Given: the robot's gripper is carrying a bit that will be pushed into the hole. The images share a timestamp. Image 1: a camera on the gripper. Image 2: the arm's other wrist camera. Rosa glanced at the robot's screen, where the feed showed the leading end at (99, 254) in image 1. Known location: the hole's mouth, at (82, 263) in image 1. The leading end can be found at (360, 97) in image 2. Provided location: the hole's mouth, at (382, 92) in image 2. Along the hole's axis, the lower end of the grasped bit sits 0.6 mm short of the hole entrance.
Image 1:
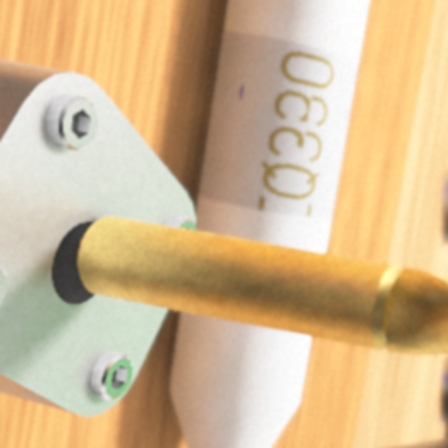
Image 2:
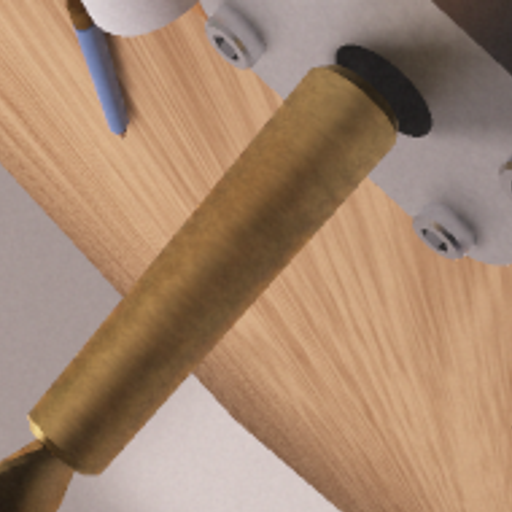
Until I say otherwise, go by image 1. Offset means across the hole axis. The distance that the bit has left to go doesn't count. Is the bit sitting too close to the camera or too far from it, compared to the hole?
Too far
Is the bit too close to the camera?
No.
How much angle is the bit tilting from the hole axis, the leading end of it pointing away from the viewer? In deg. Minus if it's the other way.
1
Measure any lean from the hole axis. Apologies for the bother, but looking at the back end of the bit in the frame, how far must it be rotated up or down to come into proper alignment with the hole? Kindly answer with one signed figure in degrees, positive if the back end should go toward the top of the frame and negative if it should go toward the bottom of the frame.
-3°
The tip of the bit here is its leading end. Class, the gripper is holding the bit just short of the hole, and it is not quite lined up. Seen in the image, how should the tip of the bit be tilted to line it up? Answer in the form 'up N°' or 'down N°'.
up 3°
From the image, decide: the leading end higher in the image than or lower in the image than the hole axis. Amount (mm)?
higher, 1.3 mm
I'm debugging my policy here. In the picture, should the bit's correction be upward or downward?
Downward
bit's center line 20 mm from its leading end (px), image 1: (266, 285)
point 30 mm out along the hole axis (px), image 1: (341, 326)
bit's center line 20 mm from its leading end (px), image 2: (170, 319)
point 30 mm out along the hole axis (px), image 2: (95, 411)
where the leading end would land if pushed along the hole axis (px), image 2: (366, 90)
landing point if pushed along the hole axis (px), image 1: (95, 253)
